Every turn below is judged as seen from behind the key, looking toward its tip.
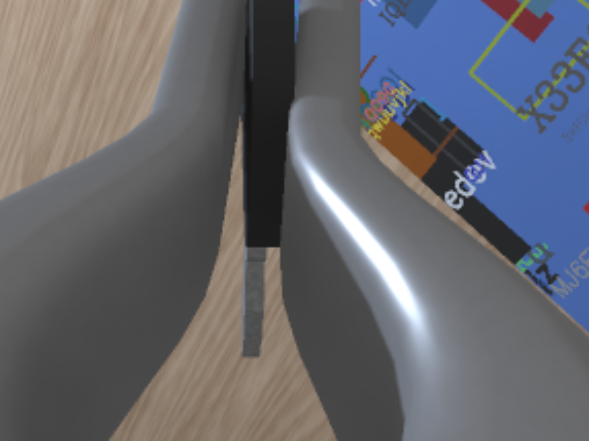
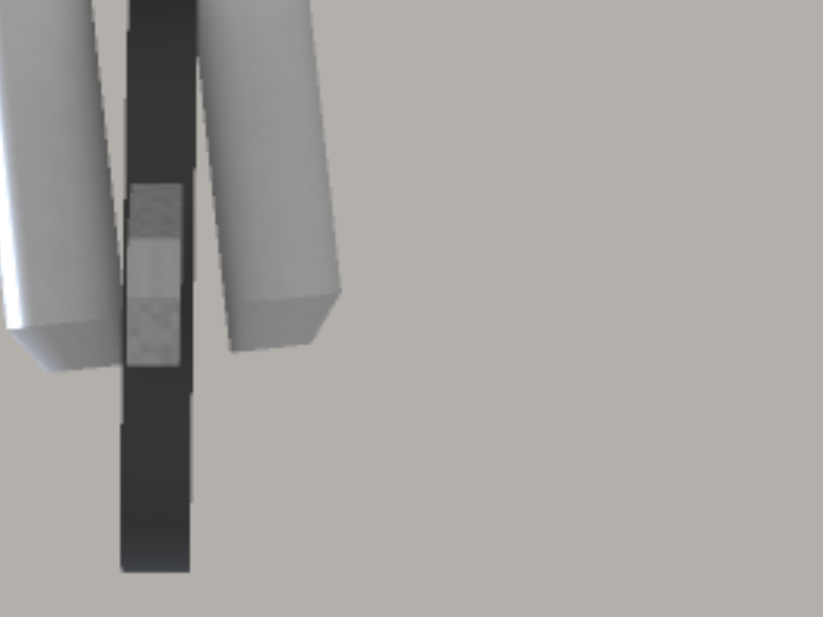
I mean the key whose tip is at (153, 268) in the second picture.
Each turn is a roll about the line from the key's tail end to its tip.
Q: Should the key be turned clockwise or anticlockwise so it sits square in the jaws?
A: Clockwise
